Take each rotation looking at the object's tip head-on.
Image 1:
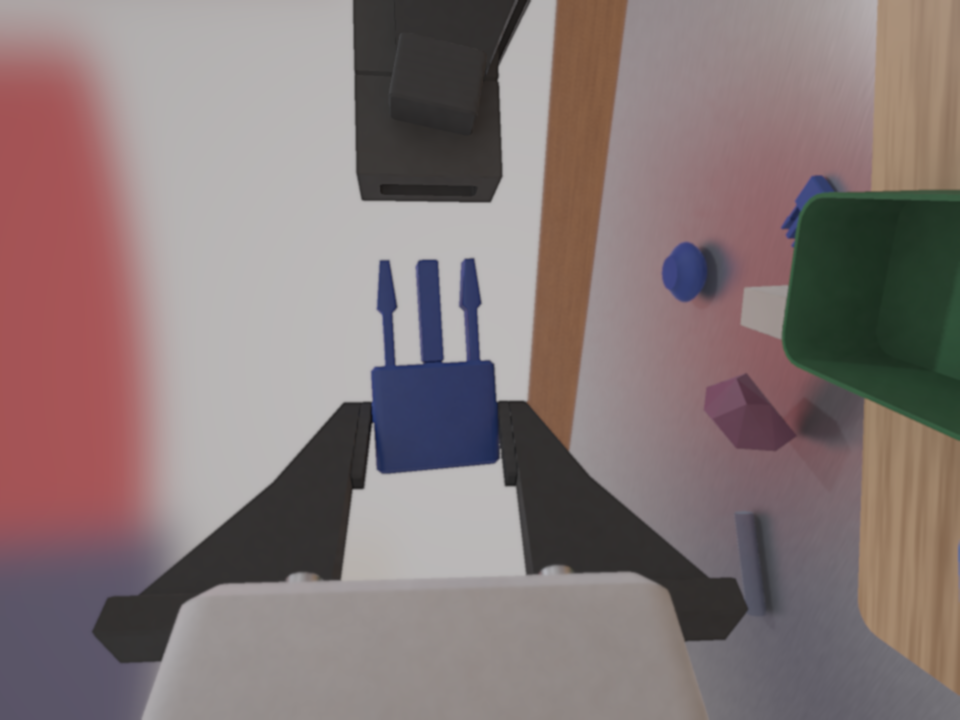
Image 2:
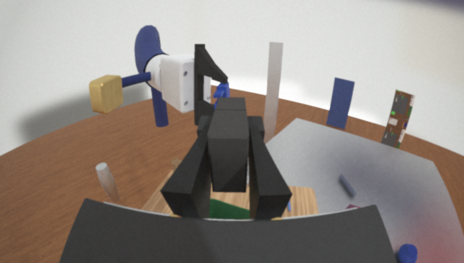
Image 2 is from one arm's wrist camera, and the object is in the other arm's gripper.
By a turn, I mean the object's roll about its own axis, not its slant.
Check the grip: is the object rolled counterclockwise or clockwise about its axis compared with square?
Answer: Counterclockwise
